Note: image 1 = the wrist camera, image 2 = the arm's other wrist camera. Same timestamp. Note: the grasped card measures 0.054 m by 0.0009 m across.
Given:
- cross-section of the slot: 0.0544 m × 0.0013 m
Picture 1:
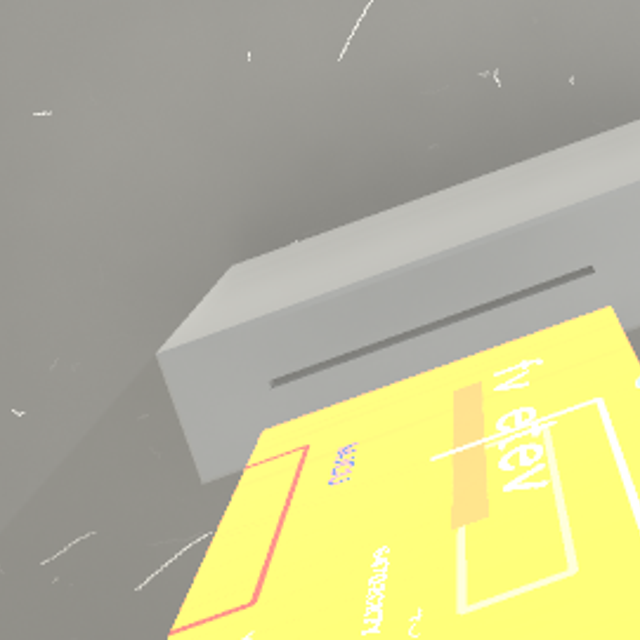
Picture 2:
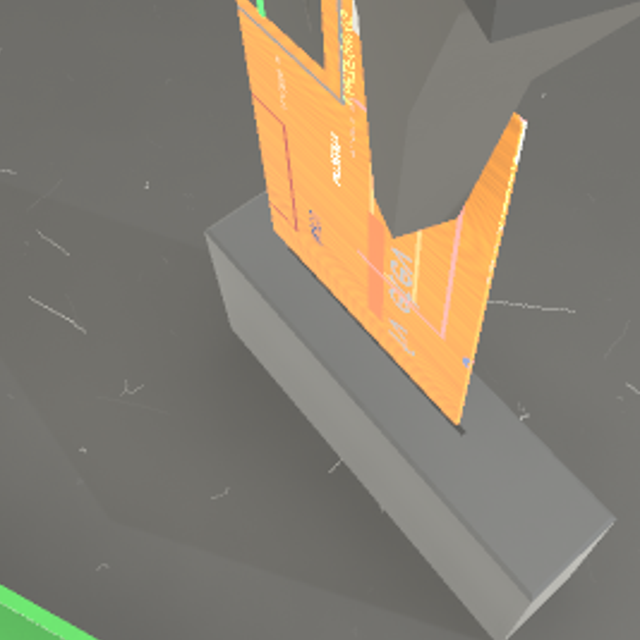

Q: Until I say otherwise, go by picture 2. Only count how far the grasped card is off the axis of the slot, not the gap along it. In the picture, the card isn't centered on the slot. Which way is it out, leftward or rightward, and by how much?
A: Leftward, 2.1 mm
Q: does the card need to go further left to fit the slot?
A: no
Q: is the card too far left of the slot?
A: yes
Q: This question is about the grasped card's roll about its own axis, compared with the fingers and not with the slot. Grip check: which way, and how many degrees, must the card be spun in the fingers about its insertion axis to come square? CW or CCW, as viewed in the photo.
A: CW 20°
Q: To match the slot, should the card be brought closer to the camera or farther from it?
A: Farther
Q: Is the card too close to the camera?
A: Yes.
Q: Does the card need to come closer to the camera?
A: No.
